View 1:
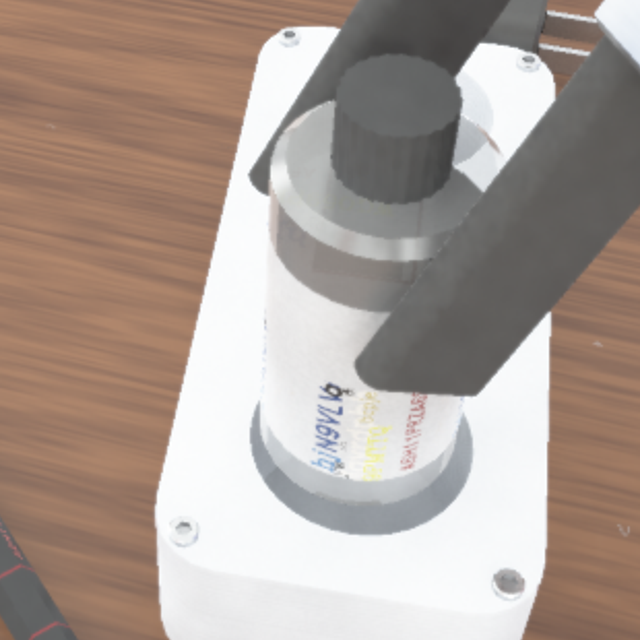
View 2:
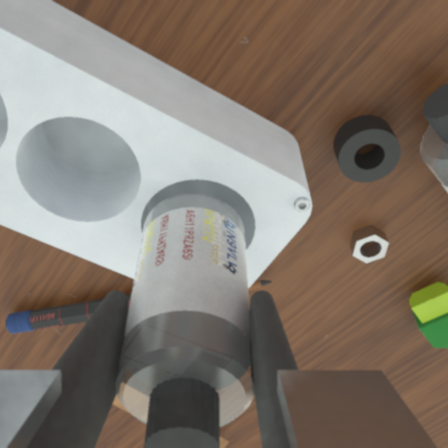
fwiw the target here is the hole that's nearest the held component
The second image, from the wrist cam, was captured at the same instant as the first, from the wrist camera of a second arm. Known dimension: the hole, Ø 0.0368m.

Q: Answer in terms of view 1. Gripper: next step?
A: It's lined up and straight, so guide it straight in.
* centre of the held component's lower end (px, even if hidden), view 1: (356, 428)
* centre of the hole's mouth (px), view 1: (360, 438)
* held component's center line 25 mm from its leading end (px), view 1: (368, 334)
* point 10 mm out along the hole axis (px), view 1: (365, 402)
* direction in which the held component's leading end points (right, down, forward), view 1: [0.03, 0.68, 0.73]
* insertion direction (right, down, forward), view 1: [0.03, 0.68, 0.73]
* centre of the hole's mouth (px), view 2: (198, 227)
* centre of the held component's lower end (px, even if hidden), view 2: (194, 230)
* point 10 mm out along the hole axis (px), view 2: (197, 247)
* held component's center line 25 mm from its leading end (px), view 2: (191, 285)
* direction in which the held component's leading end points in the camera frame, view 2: [0.00, -0.61, 0.79]
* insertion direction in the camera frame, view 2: [0.00, -0.61, 0.79]
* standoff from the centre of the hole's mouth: 1.3 mm
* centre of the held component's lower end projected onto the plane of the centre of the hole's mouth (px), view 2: (194, 228)
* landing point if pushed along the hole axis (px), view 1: (355, 433)

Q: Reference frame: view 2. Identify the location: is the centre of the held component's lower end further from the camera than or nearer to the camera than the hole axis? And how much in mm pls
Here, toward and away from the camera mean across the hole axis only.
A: 0.4 mm further

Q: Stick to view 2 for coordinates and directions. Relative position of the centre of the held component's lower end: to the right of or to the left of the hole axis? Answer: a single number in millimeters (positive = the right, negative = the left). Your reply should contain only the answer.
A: -1.2

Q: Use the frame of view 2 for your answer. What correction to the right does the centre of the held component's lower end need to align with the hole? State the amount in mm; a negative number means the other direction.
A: 1.2
